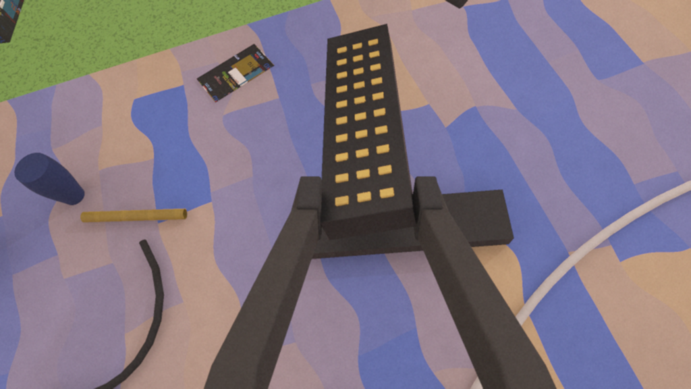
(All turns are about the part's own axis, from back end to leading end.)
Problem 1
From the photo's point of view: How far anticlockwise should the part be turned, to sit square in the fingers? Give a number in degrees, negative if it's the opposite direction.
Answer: -15

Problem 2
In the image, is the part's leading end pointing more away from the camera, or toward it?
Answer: Away

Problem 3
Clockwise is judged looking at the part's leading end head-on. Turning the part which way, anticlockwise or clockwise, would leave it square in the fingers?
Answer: Anticlockwise
